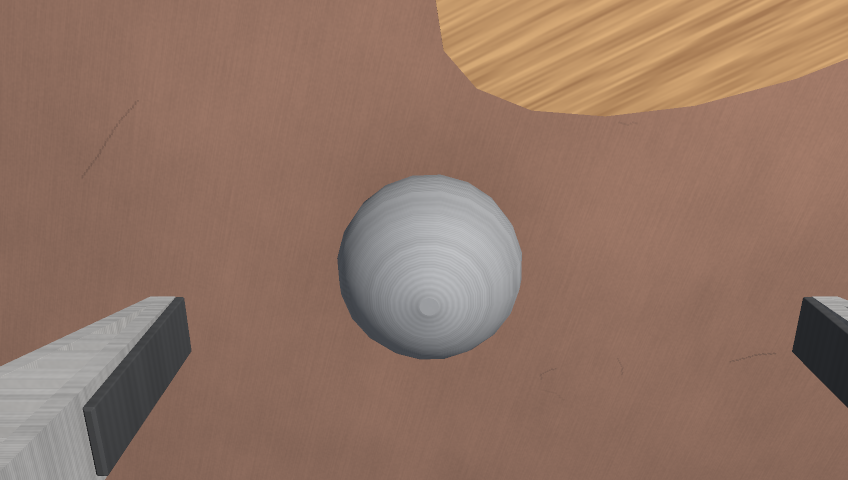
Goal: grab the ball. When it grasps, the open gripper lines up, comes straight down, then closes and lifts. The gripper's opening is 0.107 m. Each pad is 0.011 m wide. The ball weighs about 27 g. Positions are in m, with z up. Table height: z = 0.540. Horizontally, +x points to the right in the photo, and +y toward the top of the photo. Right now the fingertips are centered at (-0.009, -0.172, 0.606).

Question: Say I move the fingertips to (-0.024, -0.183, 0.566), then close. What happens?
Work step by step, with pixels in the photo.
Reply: Open fingertips: (188, 289) and (638, 289)
Their height above the table: 0.026 m
Way in: clear.
The fingers overlap it by 0.018 m from their tips.
Width at the pads: 0.042 m
Once gripped, the pads press on it about 10° from head-on.
Weight: about 27 g
Center of mass: (429, 266), 0.004 m horizontally from the middle of where it's gripped
The pads can hold that.
Answer: It's held firmly, and lifts cleanly.

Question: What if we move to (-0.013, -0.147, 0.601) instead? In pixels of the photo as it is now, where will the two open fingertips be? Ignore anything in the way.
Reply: (157, 179) and (785, 178)

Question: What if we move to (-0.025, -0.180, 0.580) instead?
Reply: (159, 300) and (650, 300)

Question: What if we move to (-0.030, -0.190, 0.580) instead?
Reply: (140, 342) and (622, 342)

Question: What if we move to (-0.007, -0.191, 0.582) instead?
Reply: (241, 351) and (730, 352)
